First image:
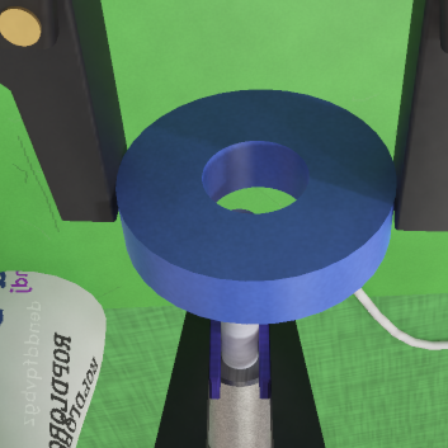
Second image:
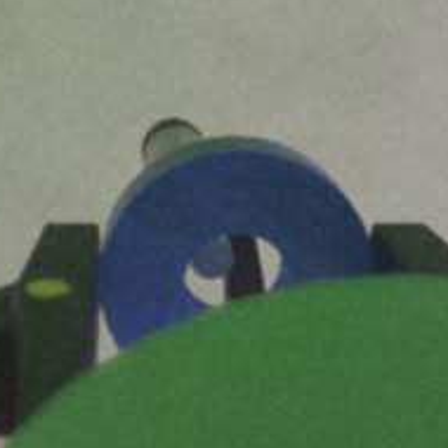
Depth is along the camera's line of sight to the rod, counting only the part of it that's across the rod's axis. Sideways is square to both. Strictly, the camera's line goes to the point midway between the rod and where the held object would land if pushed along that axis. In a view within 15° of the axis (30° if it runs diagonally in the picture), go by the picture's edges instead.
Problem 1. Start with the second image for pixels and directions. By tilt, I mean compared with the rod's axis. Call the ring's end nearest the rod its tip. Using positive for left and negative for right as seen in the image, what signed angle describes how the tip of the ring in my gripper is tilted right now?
-1.9°
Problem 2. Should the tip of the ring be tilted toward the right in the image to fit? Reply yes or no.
no
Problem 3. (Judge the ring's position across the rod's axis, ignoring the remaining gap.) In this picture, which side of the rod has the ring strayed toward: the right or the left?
It has strayed toward the right.
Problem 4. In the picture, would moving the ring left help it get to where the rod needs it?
Yes
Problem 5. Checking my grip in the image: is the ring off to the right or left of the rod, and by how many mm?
Right, 2.3 mm
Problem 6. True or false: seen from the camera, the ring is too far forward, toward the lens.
False
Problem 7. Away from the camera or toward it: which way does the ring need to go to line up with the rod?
toward
